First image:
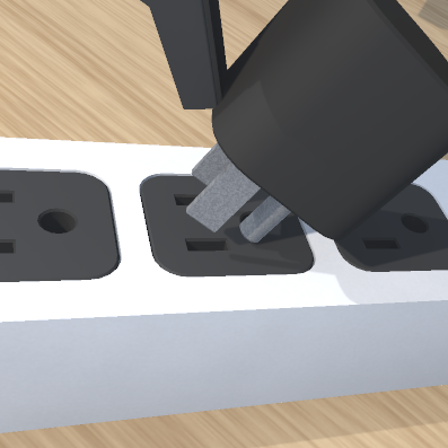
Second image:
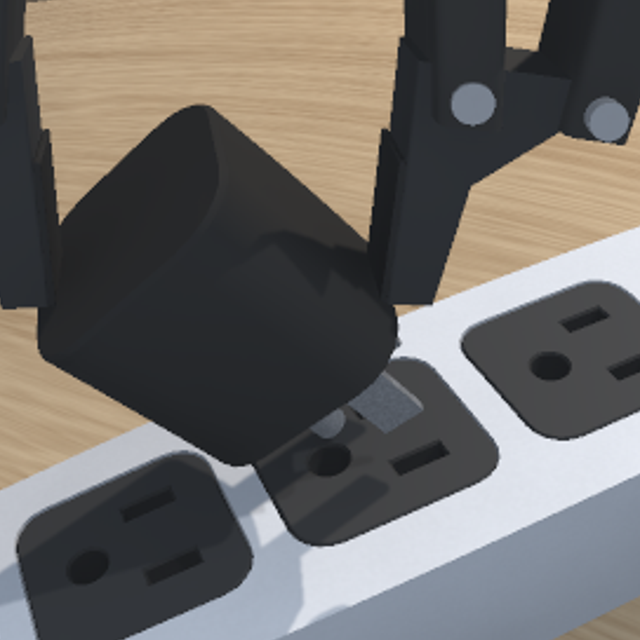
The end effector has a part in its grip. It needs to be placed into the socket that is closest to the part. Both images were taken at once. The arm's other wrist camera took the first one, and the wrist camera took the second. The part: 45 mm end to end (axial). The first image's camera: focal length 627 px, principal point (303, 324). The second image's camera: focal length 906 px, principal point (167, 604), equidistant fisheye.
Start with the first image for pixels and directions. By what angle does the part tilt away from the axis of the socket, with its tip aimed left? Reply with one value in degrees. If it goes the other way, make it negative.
29.1
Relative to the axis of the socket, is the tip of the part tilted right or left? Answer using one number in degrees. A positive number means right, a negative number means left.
-29.1
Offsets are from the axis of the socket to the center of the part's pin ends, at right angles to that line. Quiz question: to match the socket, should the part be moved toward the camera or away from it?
Away from it
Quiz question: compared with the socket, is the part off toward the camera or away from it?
Toward it
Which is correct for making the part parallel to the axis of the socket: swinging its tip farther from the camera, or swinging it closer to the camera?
Farther
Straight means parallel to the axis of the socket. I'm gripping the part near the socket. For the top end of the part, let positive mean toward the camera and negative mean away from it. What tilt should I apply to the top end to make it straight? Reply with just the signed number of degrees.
7.9
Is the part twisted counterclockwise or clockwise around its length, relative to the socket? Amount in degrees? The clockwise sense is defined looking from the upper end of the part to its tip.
16.3 degrees clockwise
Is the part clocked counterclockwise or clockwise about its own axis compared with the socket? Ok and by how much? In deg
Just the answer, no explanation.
16.3 degrees clockwise
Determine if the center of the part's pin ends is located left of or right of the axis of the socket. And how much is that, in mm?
0.9 mm left
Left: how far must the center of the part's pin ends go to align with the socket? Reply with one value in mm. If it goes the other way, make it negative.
-0.9
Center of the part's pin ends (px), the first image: (223, 216)
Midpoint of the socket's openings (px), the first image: (227, 221)
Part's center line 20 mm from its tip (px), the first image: (298, 144)
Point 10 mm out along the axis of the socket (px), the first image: (236, 180)
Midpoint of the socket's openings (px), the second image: (366, 443)
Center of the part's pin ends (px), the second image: (365, 404)
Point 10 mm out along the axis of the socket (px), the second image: (355, 391)
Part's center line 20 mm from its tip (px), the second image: (271, 332)
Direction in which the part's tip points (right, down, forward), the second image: [0.73, 0.32, 0.61]
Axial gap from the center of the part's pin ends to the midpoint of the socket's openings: 4.0 mm
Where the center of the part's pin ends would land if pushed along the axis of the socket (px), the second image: (369, 424)
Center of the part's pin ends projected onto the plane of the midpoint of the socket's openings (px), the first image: (220, 232)
